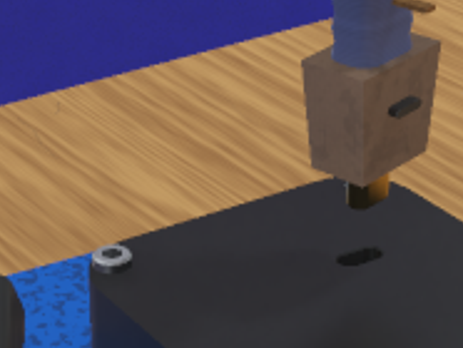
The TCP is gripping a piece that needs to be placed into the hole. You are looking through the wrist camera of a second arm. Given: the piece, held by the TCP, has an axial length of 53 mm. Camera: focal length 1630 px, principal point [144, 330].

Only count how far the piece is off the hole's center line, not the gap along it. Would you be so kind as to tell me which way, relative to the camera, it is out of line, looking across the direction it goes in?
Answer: Toward the camera

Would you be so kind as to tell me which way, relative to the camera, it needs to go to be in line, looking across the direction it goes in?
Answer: Away from the camera

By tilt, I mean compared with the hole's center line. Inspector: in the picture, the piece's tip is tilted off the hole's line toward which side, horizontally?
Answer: Right

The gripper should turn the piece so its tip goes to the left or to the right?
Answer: So the tip goes to the left.

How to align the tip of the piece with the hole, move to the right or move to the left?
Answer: left

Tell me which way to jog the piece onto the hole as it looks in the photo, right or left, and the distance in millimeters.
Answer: Left, 0.7 millimeters
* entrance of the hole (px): [360, 256]
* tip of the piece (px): [368, 199]
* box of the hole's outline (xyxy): [337, 246, 382, 265]
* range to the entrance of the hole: 24.9 cm
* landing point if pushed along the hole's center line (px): [363, 267]
